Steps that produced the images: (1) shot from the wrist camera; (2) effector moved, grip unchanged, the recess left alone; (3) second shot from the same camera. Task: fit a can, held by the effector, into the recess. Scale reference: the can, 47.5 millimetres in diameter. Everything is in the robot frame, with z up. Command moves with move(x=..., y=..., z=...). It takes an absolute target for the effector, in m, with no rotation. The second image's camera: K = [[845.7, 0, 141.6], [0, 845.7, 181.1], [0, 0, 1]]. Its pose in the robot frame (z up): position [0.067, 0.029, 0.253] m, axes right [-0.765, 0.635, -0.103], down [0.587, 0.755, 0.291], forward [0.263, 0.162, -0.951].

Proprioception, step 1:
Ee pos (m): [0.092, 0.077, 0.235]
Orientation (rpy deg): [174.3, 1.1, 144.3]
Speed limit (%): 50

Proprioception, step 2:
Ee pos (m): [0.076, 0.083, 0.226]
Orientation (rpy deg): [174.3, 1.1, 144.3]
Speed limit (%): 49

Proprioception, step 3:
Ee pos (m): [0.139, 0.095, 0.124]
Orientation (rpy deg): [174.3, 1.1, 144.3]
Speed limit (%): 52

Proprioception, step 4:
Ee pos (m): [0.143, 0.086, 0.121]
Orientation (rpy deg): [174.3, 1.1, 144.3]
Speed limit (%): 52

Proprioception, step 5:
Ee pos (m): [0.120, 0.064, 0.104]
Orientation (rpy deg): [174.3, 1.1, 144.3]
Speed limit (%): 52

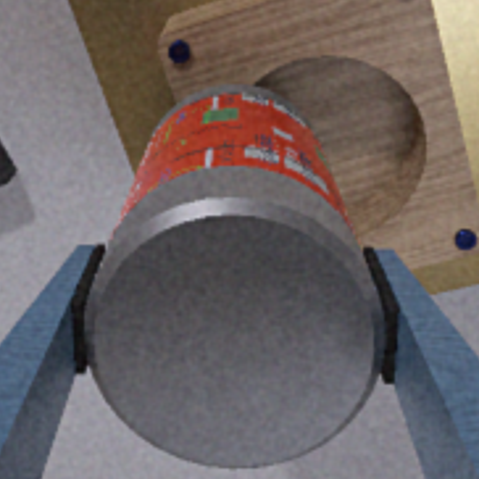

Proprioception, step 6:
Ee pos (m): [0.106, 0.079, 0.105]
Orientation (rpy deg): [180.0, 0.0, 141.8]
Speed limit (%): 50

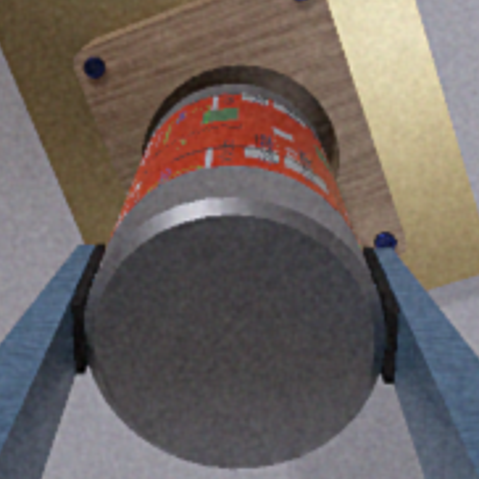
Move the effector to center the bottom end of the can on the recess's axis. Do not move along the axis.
move(x=0.105, y=0.080, z=0.105)
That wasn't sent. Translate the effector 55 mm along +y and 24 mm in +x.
move(x=0.130, y=0.134, z=0.105)
